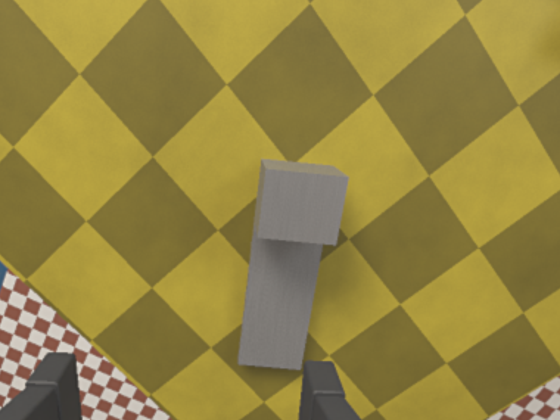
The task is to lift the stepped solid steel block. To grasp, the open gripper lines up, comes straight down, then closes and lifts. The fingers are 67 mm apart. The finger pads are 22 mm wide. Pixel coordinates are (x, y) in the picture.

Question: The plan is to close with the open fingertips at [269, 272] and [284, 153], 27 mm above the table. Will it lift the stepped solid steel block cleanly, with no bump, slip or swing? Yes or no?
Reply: Yes
